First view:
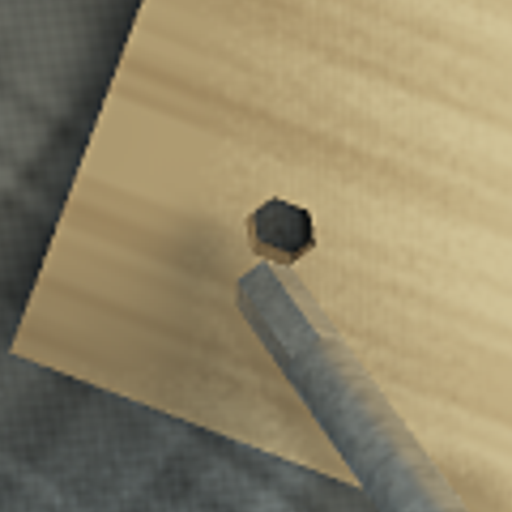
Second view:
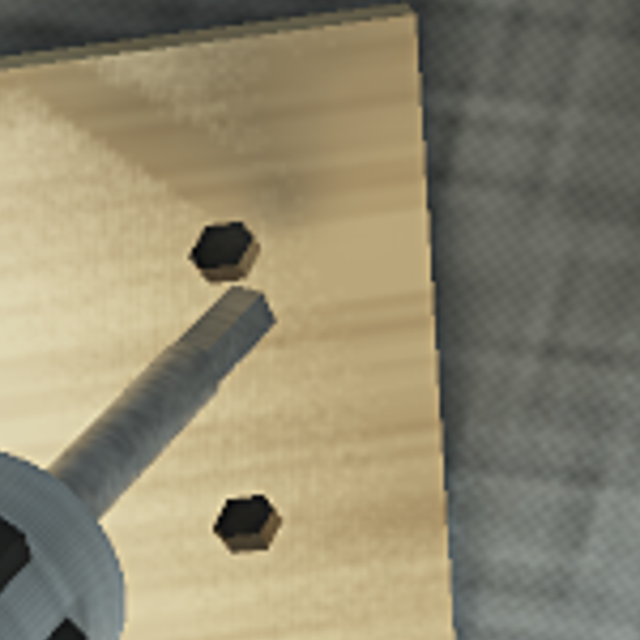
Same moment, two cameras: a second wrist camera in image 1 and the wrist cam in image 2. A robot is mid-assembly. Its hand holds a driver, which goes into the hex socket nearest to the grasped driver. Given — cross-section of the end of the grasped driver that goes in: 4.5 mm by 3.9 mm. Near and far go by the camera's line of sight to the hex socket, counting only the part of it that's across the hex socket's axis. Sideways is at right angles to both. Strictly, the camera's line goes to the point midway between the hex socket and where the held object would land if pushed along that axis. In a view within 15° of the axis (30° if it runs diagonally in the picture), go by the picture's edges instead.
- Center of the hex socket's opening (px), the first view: [280, 232]
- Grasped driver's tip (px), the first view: [262, 285]
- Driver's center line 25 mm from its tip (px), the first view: [414, 497]
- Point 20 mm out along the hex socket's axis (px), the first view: [226, 342]
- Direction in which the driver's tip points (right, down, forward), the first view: [-0.51, -0.49, 0.71]
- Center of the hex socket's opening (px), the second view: [225, 252]
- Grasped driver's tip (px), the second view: [247, 311]
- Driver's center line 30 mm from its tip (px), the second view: [59, 508]
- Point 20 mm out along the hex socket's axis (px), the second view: [288, 376]
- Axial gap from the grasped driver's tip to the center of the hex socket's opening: 9.6 mm
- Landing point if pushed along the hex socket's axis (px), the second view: [218, 254]
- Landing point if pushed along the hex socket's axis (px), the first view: [287, 234]
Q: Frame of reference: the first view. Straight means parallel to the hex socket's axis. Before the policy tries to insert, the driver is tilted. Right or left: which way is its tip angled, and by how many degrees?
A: Left, 35 degrees
